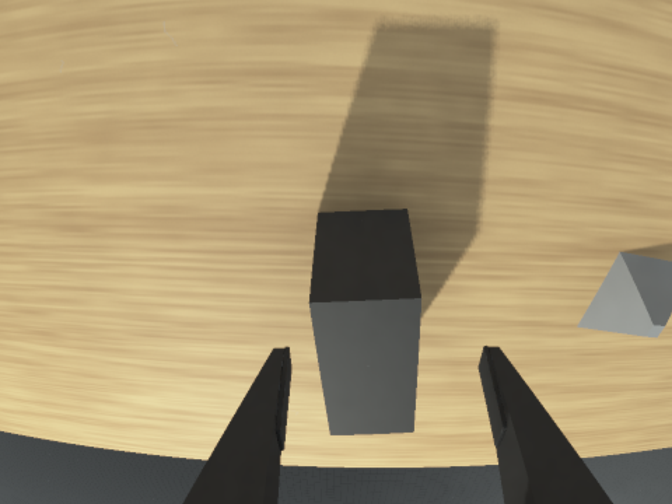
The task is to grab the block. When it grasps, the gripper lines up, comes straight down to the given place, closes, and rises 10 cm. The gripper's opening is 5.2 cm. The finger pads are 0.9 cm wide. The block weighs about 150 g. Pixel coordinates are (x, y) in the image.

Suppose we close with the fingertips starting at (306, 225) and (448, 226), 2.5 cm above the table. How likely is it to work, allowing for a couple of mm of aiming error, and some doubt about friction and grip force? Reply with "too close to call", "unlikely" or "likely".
unlikely
